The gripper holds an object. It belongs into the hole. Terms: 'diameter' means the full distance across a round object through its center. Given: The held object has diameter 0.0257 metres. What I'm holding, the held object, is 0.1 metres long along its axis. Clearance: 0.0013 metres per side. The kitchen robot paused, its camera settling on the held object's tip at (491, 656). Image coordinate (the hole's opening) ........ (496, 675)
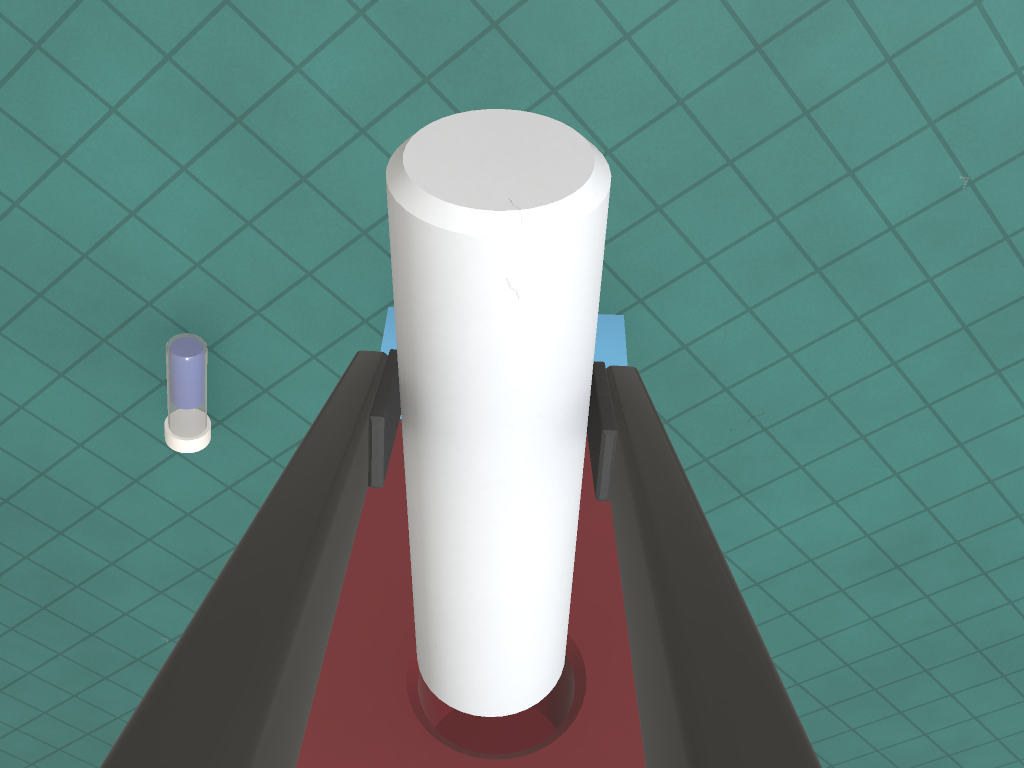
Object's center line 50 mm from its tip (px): (494, 460)
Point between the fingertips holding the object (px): (495, 386)
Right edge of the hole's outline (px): (575, 676)
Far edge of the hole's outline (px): (497, 610)
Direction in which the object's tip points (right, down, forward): [-0.02, 0.73, 0.68]
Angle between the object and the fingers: 70.1 deg
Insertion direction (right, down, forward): [-0.02, 0.73, 0.68]
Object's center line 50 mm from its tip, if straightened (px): (493, 460)
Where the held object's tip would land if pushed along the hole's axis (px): (490, 679)
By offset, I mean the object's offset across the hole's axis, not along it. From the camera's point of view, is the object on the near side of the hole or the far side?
The near side.
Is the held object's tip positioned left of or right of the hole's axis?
Left
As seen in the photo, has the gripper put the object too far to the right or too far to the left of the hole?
It has put it too far to the left.
